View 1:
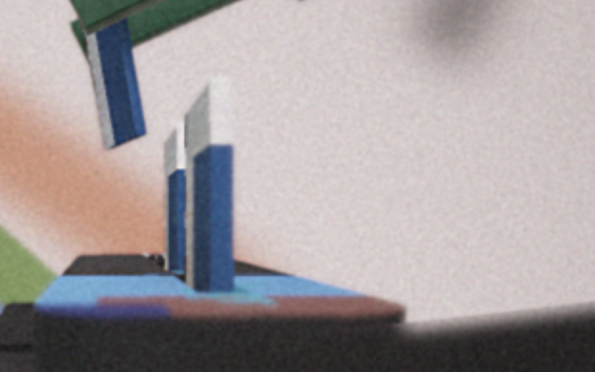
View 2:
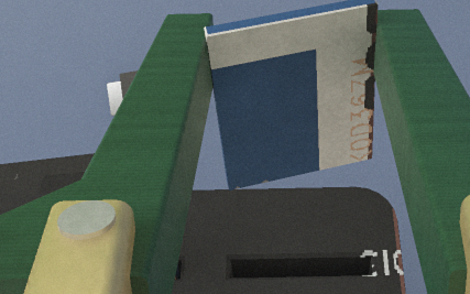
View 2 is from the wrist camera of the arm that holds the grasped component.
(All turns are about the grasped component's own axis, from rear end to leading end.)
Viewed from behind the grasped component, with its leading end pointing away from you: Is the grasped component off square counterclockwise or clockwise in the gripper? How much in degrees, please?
Counterclockwise, 14°

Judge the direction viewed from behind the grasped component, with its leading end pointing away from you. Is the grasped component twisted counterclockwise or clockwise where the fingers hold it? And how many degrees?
Counterclockwise, 14°

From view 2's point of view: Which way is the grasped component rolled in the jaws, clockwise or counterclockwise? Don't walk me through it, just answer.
Counterclockwise

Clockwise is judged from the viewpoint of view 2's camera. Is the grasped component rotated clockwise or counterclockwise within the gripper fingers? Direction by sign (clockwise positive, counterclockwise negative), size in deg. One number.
-14
